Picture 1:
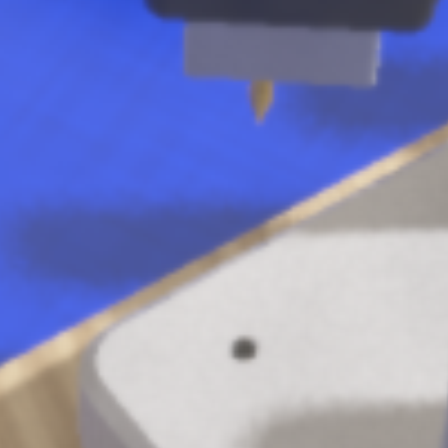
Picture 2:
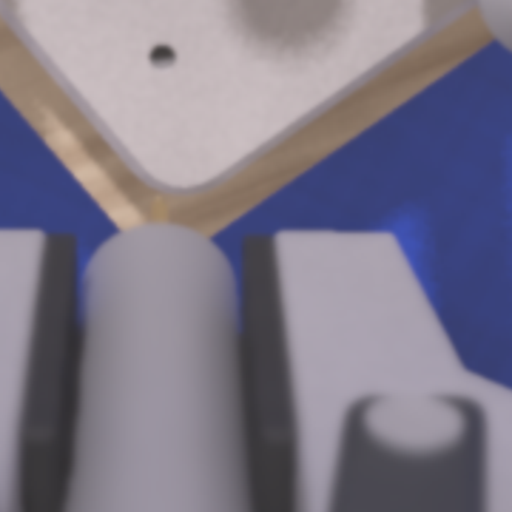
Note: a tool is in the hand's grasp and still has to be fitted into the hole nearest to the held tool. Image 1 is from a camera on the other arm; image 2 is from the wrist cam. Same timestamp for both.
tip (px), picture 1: (259, 121)
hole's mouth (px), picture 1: (242, 347)
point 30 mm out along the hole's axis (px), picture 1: (258, 117)
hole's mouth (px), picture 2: (162, 58)
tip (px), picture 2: (159, 198)
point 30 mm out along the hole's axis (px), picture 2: (162, 203)
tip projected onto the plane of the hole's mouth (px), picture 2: (160, 57)
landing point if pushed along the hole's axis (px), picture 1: (243, 346)
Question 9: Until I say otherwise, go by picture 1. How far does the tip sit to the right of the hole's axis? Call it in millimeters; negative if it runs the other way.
0.1
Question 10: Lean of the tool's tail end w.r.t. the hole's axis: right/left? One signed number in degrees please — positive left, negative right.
0
